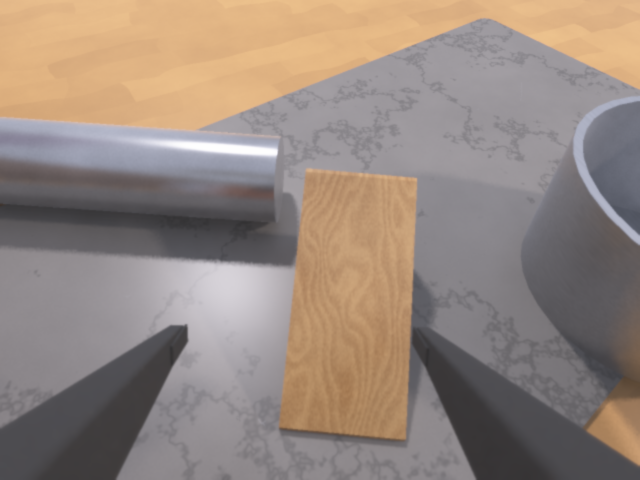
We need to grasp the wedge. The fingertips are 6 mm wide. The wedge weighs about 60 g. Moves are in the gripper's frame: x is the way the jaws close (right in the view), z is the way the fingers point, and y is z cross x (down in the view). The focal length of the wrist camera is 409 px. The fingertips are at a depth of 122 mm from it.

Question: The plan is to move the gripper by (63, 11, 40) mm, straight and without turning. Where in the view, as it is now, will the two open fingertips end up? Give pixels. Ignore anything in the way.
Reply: (375, 315) and (537, 317)

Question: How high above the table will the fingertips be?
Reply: 11 mm

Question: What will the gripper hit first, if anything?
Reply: The wedge
